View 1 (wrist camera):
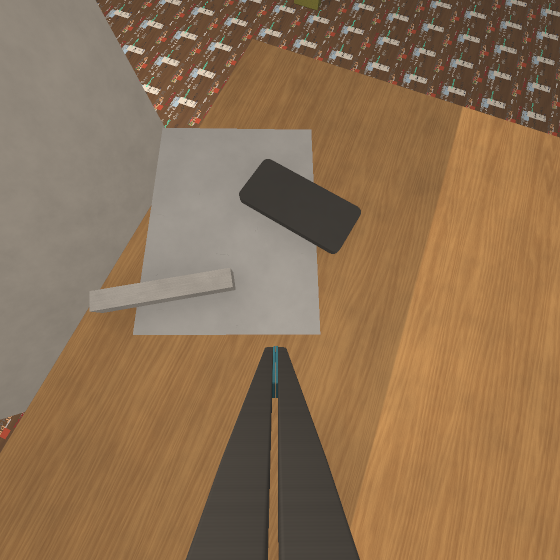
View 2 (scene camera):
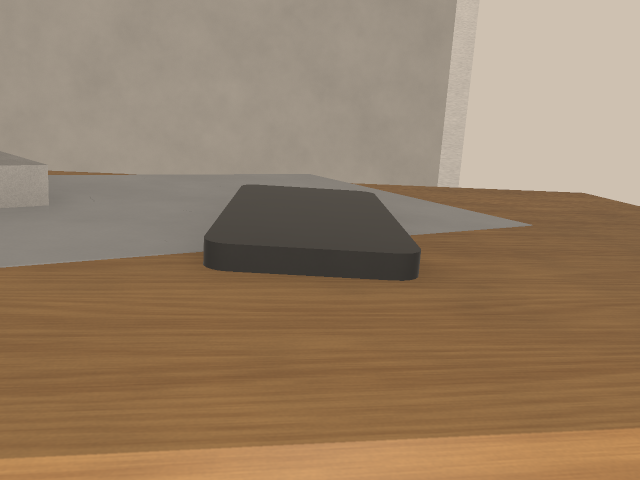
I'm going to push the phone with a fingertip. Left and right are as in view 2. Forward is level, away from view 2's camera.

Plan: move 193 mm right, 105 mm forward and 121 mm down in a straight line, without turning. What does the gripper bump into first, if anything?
Nothing
